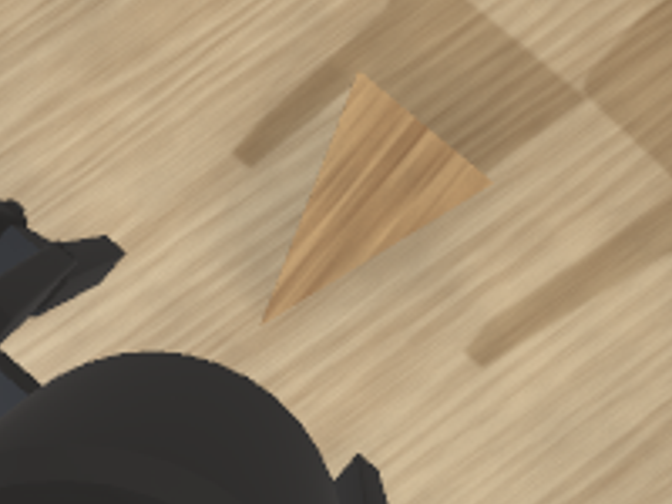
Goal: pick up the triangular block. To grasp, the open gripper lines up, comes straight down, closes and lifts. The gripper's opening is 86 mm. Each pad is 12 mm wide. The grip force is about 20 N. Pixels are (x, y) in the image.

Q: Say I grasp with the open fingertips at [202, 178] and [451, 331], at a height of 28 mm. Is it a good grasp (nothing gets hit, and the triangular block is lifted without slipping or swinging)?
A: Yes.
